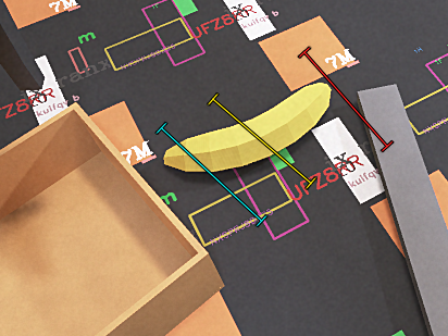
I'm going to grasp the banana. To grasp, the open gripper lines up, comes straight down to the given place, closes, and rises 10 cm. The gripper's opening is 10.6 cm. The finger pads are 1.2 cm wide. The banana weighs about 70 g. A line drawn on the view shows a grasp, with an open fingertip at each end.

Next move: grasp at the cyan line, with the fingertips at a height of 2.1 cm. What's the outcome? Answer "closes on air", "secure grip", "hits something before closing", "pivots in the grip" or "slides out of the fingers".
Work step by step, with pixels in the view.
Open fingertips: (161, 128) and (261, 220)
Way in: clear.
The fingers overlap it by 0.5 cm from their tips.
They meet a corner or a slope.
That's too steep for friction to hold.
Answer: slides out of the fingers
